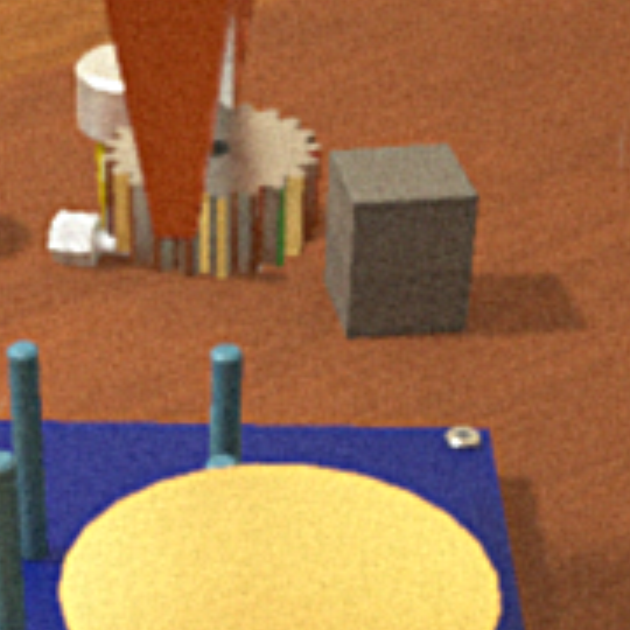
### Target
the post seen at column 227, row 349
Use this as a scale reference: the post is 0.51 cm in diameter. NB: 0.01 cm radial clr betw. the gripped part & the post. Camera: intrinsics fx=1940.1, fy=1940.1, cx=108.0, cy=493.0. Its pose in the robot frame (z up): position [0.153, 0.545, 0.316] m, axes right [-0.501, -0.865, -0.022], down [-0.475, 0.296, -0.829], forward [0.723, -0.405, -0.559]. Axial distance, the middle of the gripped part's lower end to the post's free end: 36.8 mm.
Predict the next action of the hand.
Swing the gripped part's upper end 2° away from the viewer, pivoting on its leading end. Shift the gripped part 2.6 mm to the right and 29.8 mm away from the viewer. Then slide it straight on.
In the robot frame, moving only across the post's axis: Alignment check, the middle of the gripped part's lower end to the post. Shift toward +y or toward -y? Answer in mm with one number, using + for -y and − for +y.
+18.4
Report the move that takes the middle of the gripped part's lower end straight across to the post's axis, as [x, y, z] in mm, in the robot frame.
[23.5, -18.4, 0.0]
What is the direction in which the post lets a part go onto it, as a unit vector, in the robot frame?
[0.00, 0.00, -1.00]
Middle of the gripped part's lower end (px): (211, 226)
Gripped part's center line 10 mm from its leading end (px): (211, 160)
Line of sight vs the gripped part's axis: 62°
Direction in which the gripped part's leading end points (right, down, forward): [0.03, 0.81, 0.59]
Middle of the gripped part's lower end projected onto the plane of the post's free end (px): (209, 448)
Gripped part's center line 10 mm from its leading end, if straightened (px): (211, 159)
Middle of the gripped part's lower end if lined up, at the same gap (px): (230, 138)
